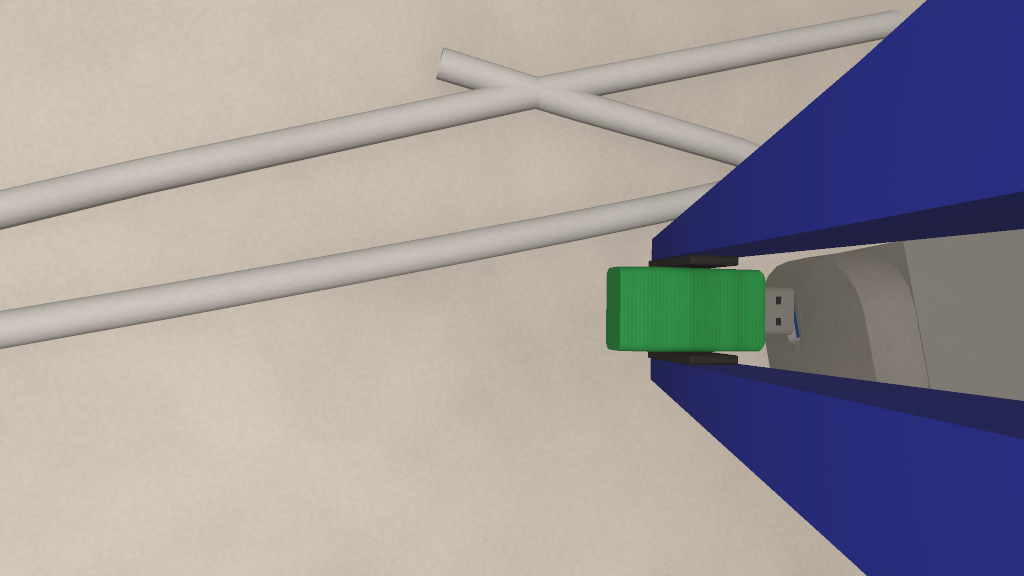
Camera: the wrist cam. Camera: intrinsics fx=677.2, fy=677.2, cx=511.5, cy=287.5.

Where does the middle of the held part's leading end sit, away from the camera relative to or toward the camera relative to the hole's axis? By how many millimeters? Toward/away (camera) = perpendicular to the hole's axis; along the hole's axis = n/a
Toward, 3.5 mm
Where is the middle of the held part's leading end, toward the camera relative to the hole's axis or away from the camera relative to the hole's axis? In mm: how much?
Toward, 3.5 mm
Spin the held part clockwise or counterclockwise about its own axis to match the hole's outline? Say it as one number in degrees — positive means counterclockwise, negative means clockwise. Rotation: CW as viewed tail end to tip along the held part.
4
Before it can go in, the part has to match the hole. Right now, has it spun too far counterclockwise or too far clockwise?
clockwise
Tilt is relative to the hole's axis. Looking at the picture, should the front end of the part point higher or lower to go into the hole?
higher
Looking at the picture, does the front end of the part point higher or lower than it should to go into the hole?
lower
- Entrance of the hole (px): [791, 320]
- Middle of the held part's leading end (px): [790, 311]
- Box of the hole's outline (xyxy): [782, 295, 800, 344]
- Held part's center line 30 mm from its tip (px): [632, 308]
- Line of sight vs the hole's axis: 53°
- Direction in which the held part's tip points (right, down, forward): [0.97, 0.02, 0.25]
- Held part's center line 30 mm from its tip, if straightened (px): [635, 337]
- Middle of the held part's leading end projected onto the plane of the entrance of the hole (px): [802, 309]
